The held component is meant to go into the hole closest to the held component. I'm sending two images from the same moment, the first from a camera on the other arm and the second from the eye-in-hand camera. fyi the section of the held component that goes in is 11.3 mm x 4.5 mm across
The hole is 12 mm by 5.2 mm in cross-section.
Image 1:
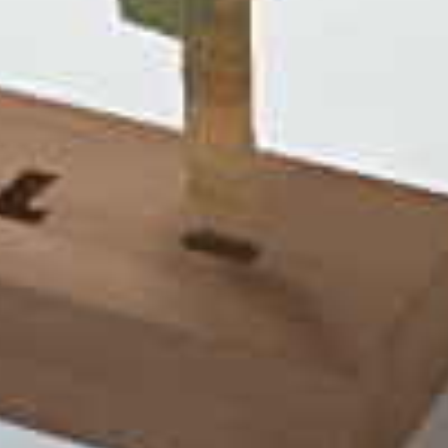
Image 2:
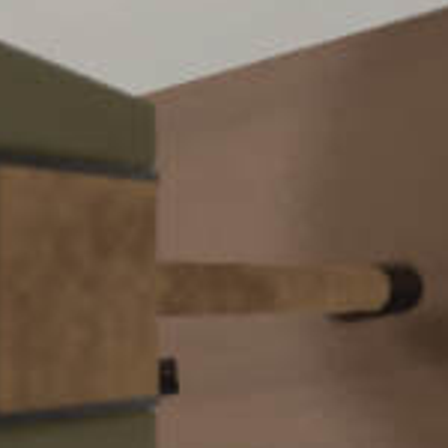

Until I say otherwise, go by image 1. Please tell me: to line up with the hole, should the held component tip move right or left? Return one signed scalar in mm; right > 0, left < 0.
0.0
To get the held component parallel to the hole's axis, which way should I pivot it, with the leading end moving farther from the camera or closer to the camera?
closer
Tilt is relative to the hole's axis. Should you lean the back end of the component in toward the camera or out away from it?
away
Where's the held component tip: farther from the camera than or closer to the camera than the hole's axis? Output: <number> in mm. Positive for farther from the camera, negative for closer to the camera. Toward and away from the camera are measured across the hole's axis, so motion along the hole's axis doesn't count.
0.0
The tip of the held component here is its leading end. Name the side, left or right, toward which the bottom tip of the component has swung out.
right
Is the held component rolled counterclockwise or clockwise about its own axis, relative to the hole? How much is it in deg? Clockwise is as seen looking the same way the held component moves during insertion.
9.6° clockwise
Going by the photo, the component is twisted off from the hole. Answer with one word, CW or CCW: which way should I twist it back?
CCW
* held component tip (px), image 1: [222, 207]
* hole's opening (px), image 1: [221, 245]
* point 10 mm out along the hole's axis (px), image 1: [222, 185]
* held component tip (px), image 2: [342, 288]
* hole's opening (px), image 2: [372, 293]
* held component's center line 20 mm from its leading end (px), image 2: [226, 289]
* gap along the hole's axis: 6.4 mm
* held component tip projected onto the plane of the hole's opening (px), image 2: [372, 293]
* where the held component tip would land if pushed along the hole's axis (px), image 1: [221, 245]
